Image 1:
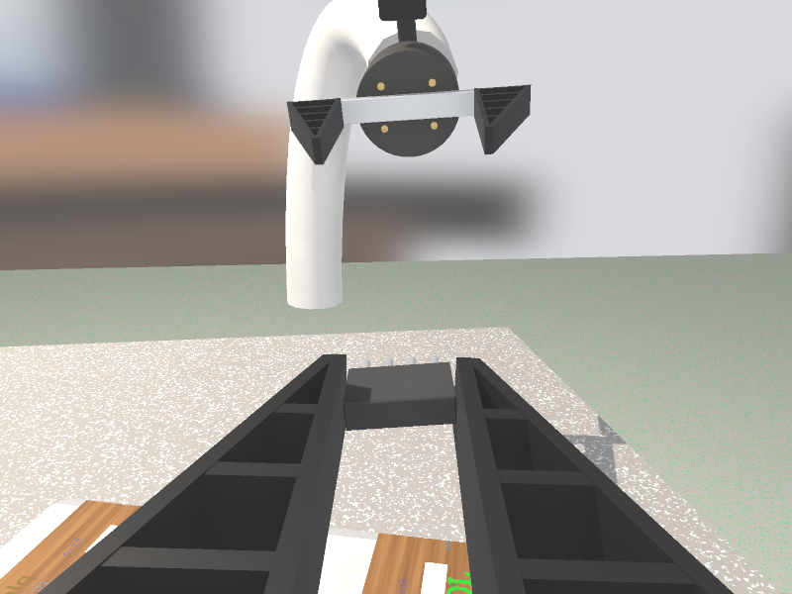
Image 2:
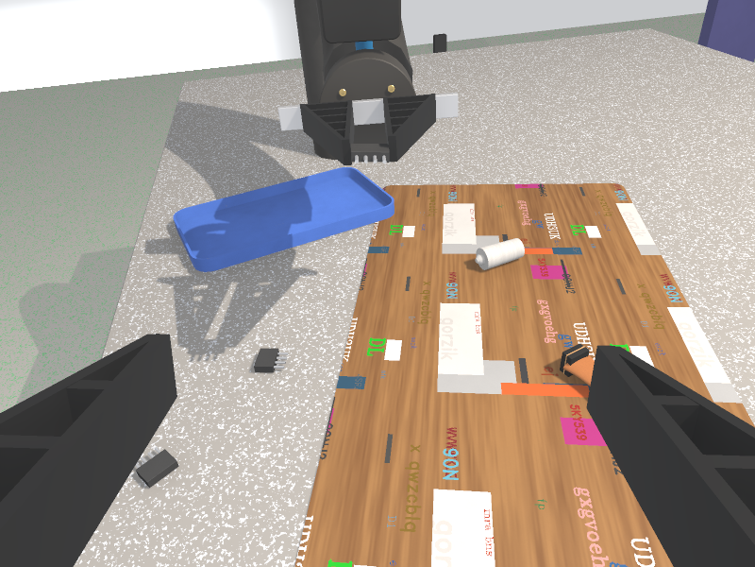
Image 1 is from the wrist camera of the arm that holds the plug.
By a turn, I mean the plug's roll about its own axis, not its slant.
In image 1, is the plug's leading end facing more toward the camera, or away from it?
Away

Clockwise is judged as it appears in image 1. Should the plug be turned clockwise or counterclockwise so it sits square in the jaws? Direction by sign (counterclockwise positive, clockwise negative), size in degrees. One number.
-6

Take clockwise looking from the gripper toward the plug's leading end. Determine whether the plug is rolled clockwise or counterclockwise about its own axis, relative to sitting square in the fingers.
Counterclockwise

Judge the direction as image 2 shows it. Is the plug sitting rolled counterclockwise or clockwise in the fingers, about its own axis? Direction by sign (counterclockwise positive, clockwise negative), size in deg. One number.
-6
